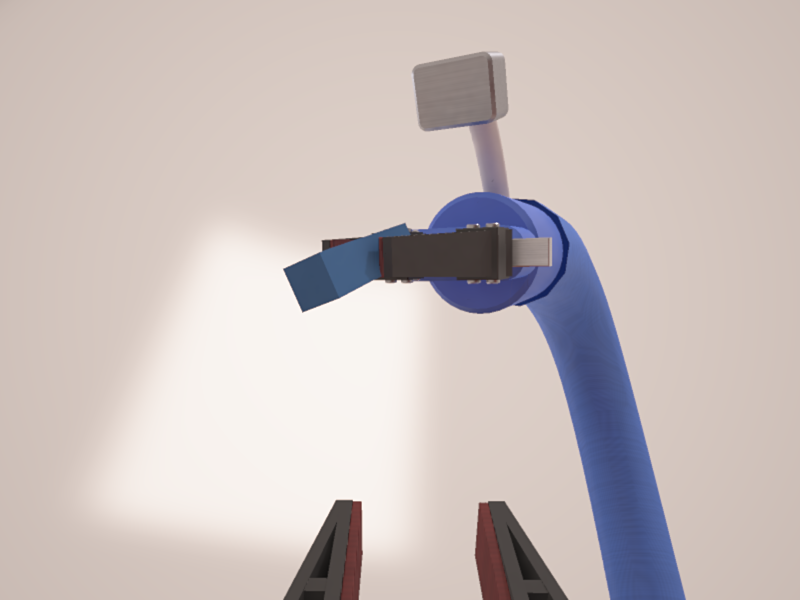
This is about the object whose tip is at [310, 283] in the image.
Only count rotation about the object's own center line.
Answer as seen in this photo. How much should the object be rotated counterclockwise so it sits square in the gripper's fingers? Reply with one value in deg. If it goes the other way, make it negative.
-18.2
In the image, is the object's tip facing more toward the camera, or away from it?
Toward
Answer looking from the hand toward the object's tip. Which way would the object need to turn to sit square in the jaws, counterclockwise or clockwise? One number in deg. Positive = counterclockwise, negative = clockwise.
18.2
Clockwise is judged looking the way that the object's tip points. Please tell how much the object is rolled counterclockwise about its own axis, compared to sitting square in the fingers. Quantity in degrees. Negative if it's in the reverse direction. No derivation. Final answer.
-18.2
